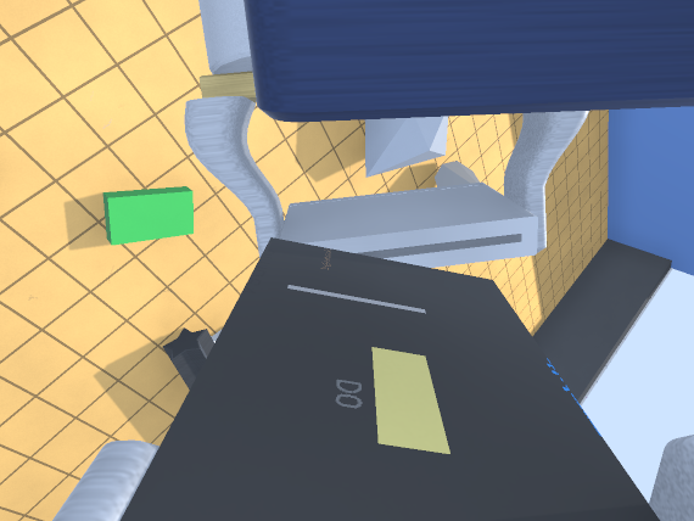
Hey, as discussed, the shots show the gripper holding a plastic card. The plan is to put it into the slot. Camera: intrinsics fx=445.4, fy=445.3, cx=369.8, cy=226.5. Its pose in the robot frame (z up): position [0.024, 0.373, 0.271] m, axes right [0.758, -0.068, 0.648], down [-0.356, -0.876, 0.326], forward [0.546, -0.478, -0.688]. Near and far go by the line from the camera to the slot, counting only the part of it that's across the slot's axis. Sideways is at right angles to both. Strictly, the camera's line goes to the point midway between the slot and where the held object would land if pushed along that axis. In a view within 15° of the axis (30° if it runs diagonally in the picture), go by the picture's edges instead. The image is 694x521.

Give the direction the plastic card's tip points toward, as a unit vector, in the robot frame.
[0.60, -0.18, -0.78]
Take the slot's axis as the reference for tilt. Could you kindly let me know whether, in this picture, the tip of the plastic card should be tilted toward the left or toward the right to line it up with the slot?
The tip should be tilted toward the left.
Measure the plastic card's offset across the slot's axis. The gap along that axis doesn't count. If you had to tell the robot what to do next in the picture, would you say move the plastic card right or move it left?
I'd say move it right.
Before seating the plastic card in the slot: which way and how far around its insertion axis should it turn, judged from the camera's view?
counterclockwise 18°
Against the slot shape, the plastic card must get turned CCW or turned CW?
CCW
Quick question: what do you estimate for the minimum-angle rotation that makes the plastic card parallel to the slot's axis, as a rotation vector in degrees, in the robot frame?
[0, 4, 0]
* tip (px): [384, 260]
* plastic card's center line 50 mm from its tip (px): [408, 406]
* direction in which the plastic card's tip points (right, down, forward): [-0.03, -0.31, 0.95]
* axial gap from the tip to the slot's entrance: 1.8 mm
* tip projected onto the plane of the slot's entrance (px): [383, 257]
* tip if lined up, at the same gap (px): [412, 253]
